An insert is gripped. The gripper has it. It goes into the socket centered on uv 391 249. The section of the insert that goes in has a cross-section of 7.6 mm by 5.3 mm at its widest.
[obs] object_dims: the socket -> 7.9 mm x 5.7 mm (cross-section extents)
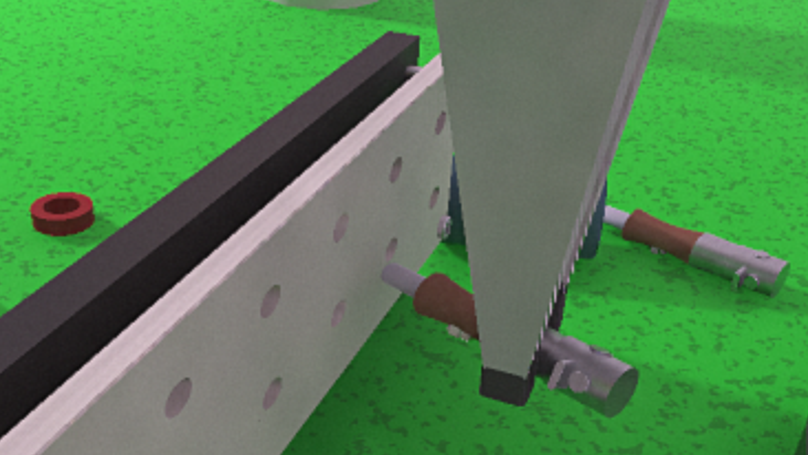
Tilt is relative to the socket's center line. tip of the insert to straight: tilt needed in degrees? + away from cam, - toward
-18°
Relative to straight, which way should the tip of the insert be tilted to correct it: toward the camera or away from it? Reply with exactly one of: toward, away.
toward
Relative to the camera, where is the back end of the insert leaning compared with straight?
Toward the camera
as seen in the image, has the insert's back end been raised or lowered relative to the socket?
it's been lowered.
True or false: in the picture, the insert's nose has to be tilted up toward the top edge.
False
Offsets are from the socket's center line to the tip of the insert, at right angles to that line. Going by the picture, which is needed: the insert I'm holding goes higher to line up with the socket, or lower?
higher
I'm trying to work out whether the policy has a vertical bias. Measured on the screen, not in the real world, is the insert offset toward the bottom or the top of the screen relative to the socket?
Bottom
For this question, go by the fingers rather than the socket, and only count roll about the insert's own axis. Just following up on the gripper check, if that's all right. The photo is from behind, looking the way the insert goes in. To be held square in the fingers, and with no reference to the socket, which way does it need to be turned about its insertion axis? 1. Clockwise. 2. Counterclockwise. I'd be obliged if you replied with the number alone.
2
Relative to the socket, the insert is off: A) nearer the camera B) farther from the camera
A
